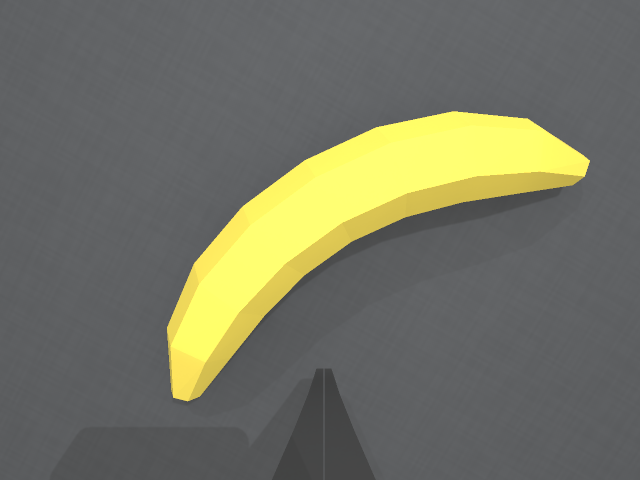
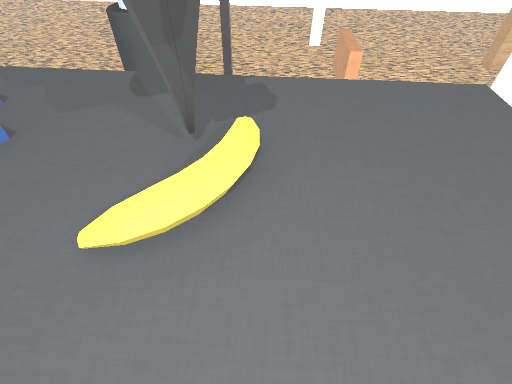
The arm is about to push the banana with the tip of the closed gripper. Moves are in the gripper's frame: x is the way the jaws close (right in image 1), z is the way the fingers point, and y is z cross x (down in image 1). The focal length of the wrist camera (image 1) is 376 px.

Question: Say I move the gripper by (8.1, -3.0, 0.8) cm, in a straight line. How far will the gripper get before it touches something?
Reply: All the way

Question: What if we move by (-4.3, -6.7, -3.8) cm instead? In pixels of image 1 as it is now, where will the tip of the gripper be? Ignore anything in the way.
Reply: (78, 203)

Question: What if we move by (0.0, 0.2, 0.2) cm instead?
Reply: (323, 380)

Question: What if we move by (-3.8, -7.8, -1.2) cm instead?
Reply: (161, 131)
